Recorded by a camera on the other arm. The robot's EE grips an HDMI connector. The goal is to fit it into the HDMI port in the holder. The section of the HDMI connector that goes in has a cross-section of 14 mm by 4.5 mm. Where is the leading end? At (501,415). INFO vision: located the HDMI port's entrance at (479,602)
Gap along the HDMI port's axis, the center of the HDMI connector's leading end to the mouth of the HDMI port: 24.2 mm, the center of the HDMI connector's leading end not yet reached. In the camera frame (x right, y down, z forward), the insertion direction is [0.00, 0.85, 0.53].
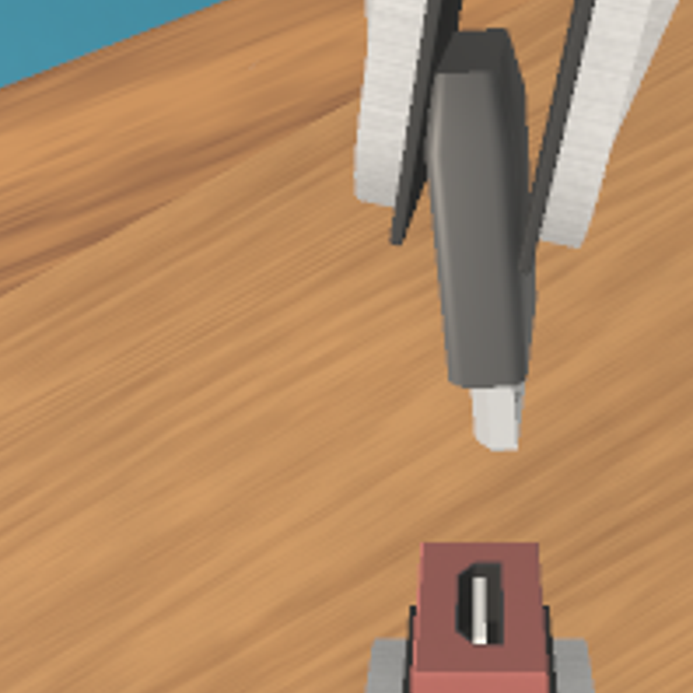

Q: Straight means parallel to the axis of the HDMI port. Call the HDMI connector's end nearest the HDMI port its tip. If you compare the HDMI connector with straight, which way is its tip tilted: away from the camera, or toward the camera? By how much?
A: Away from the camera, 1.6 degrees
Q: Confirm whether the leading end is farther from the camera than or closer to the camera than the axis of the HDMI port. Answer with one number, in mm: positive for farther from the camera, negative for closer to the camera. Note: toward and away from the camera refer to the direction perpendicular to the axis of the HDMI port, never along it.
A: +2
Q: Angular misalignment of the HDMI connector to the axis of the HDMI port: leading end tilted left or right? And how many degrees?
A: Right, 4.4 degrees
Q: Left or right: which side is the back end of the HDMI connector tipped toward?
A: Left
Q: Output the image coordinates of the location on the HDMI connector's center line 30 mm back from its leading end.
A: (480,141)
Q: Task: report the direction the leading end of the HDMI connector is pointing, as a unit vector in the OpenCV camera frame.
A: [0.08, 0.83, 0.55]
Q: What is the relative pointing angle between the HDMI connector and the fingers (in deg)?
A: 15.1 degrees
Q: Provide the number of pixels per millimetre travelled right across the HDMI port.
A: 8.6
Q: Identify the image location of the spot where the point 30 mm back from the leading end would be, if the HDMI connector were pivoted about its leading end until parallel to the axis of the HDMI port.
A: (504,137)
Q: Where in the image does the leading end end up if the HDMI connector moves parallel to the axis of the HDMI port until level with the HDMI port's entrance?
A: (498,593)
